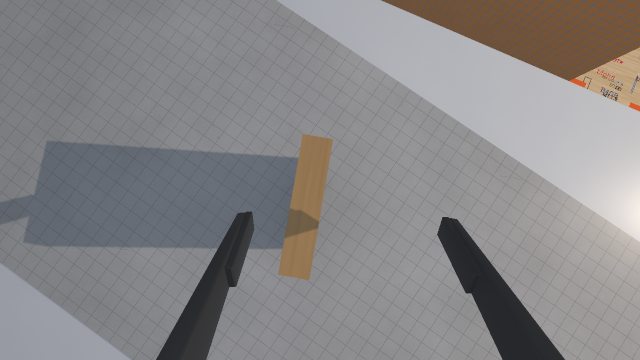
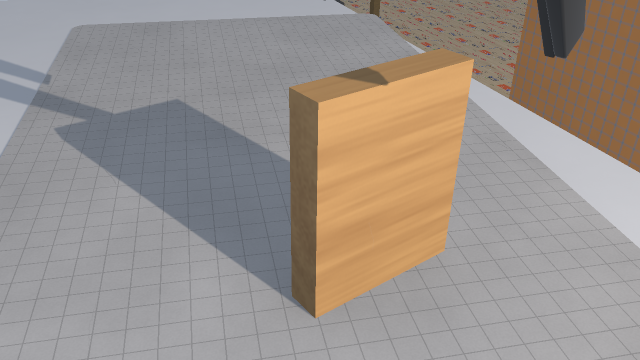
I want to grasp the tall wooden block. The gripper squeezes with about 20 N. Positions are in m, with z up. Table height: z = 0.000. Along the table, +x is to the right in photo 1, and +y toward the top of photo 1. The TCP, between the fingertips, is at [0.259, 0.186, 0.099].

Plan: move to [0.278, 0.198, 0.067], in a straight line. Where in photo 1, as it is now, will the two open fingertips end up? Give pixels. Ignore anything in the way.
[307, 189] and [449, 193]

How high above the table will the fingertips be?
0.067 m

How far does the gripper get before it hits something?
About 0.024 m

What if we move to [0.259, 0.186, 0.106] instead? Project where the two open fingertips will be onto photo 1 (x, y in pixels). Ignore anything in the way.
[248, 221] and [448, 227]

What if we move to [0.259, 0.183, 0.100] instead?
[252, 228] and [440, 233]
